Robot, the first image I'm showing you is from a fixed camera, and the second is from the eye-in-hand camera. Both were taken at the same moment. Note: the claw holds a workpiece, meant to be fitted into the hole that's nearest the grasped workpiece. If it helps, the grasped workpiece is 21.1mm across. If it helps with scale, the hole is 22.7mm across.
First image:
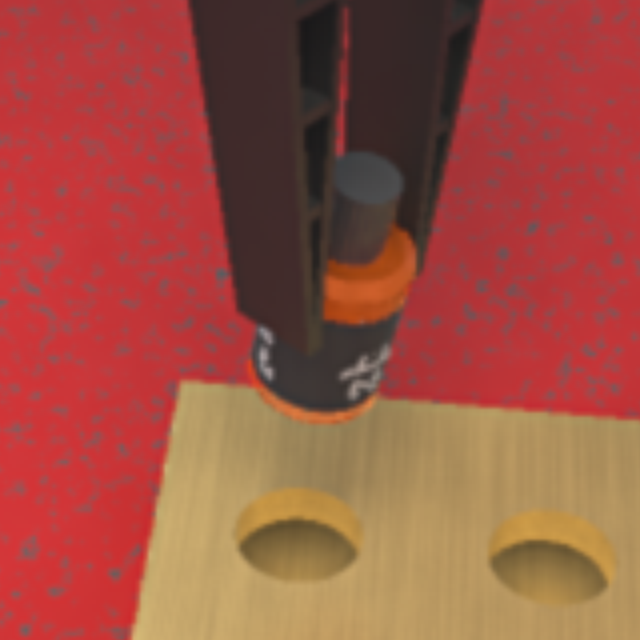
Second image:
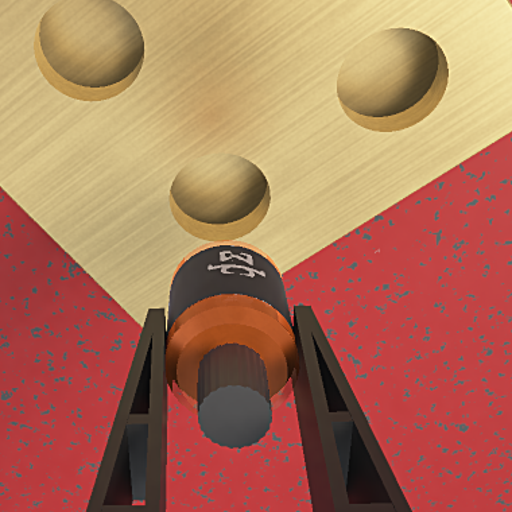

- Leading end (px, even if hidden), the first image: (311,381)
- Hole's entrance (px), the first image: (299,534)
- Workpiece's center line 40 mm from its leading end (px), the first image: (362,192)
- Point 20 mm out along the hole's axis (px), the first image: (303,452)
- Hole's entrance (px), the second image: (219,198)
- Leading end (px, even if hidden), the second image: (226,287)
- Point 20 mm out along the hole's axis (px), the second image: (223,245)
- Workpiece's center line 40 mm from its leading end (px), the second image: (234,406)
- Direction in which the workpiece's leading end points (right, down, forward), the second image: [0.06, -0.36, 0.93]
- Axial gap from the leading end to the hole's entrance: 36.0 mm
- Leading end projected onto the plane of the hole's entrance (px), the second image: (218,196)
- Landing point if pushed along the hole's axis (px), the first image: (303,535)
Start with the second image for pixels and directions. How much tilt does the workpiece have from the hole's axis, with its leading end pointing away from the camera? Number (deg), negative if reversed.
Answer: +10
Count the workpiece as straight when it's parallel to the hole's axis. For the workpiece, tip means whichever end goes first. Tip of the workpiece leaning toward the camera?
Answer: No
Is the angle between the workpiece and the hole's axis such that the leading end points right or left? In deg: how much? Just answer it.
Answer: 0°
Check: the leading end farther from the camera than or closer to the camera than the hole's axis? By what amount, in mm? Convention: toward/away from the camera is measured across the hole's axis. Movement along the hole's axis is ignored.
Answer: Closer, 0.7 mm
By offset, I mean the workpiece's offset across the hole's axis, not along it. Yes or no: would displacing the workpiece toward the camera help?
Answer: No
